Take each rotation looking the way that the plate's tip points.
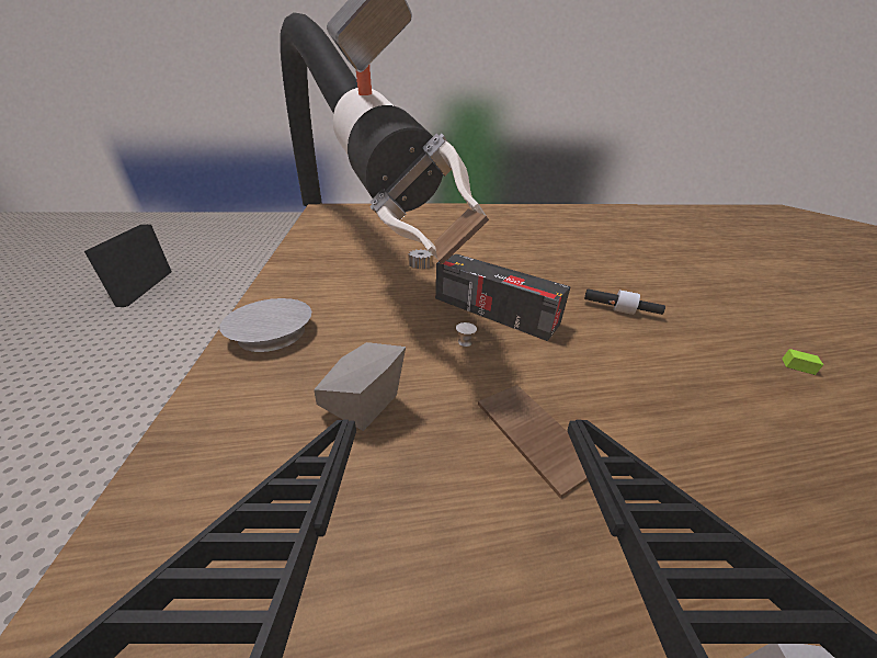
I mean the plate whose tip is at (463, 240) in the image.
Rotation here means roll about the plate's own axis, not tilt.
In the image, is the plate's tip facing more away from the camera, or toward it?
Toward
